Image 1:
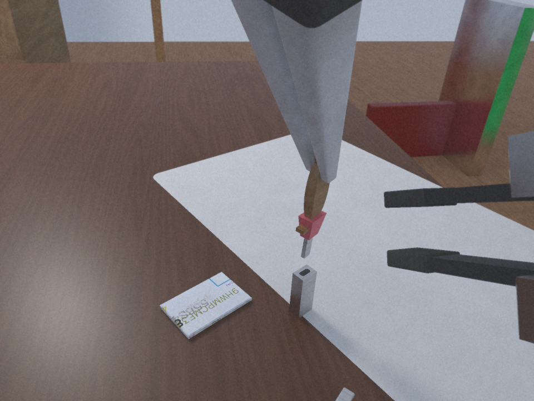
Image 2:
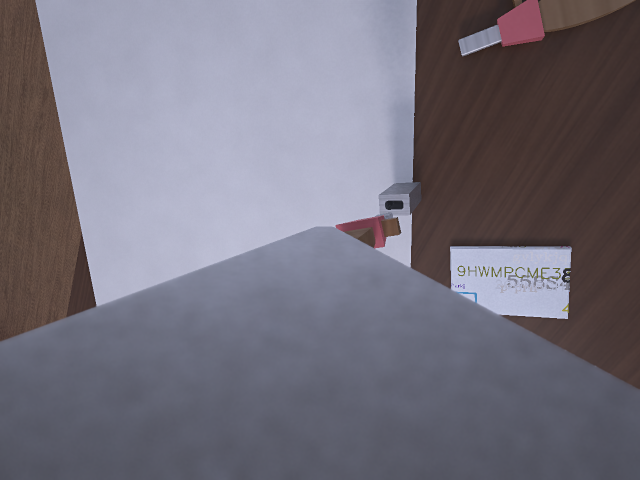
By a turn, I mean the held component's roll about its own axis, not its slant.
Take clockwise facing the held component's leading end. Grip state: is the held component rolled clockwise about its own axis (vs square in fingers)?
Yes

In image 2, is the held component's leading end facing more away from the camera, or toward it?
Away

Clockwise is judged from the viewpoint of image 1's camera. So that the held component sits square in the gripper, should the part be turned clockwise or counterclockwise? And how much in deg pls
15° clockwise
